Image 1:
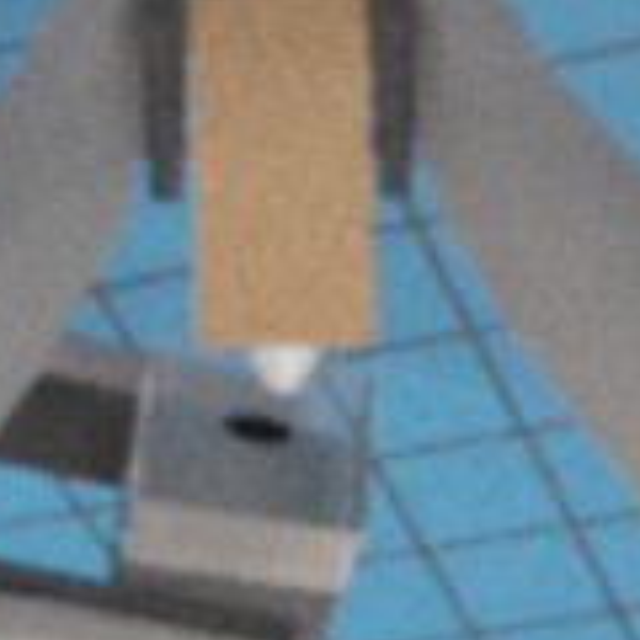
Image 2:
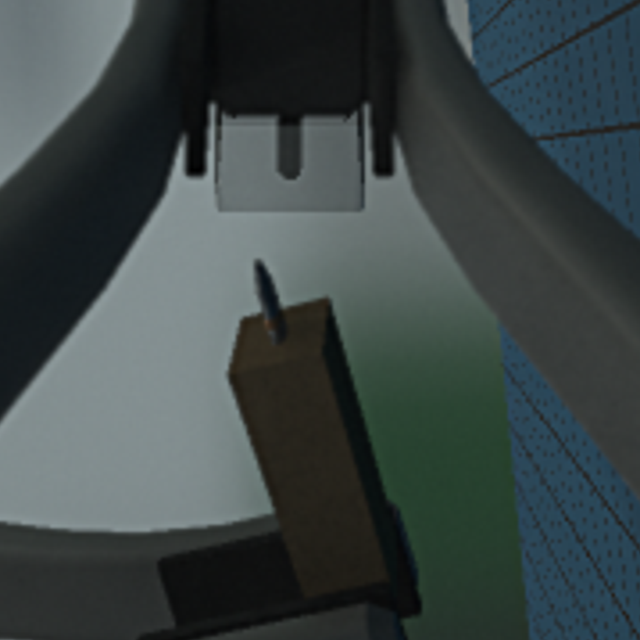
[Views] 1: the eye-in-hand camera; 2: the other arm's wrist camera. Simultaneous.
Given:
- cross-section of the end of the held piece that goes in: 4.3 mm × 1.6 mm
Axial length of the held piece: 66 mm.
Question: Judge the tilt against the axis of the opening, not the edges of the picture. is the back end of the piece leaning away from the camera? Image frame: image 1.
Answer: yes
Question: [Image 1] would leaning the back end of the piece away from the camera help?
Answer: no
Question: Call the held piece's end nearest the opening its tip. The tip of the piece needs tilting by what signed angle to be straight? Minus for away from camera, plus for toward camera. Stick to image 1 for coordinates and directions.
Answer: -15°
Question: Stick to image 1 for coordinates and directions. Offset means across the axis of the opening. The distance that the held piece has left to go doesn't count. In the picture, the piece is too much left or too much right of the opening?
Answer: Too much right
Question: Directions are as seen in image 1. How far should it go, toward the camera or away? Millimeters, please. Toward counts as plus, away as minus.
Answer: -2.9 mm
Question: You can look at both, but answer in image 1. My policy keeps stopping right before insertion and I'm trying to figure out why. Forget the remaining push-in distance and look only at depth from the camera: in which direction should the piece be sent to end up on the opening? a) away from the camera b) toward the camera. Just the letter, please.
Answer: a
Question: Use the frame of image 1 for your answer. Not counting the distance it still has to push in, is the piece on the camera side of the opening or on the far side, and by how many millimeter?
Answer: On the camera side, 2.9 mm.
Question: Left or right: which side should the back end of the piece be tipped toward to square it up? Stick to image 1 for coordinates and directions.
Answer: Right
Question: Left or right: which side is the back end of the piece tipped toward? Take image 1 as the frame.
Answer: Left
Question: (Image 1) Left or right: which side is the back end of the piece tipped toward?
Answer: Left
